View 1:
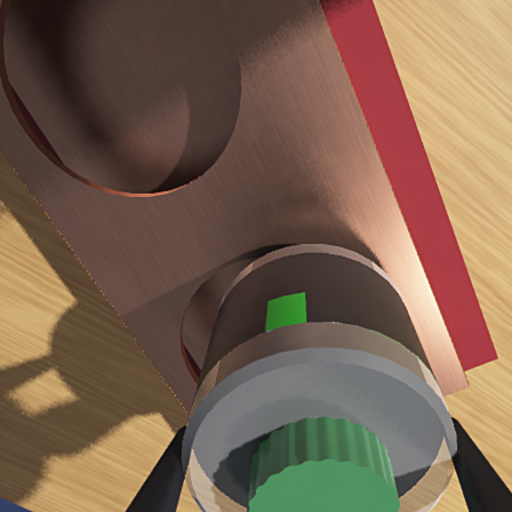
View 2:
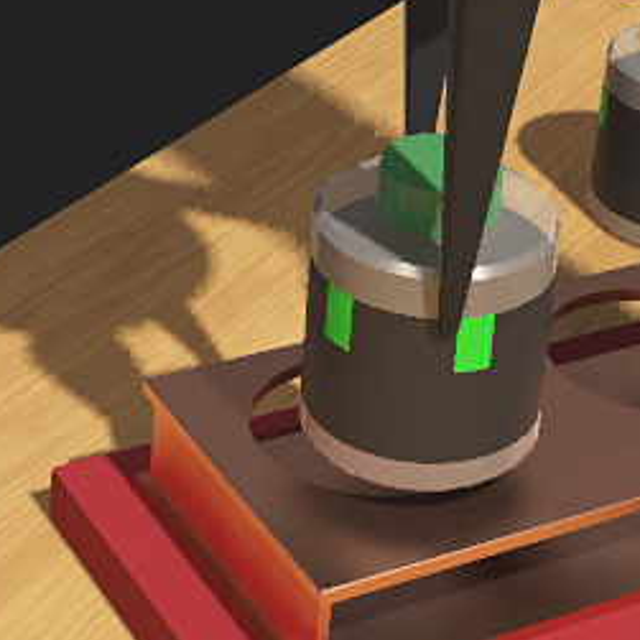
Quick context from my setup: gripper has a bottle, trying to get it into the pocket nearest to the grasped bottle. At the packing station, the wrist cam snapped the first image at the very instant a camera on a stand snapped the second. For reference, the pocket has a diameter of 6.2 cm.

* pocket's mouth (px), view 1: (275,345)
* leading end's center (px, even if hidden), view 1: (312,331)
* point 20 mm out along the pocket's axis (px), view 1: (271,379)
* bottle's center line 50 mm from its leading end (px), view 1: (319,440)
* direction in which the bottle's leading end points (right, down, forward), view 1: [-0.04, -0.48, 0.88]
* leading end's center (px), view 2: (418,422)
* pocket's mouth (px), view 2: (373,422)
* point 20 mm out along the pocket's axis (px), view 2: (380,352)
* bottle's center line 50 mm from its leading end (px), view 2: (434,243)
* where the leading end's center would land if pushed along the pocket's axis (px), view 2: (415,451)
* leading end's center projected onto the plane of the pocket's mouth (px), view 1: (312,319)
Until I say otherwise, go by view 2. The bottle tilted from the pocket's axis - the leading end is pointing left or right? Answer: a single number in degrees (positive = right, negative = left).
1
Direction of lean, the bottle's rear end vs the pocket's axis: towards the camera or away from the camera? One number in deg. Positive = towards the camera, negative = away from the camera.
1
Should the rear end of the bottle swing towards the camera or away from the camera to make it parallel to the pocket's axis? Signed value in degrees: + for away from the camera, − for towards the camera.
1
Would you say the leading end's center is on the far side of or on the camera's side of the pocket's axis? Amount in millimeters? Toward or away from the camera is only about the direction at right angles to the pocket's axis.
camera's side, 10.6 mm
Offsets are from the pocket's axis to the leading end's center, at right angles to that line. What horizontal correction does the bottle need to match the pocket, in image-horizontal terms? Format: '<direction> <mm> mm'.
left 11.2 mm
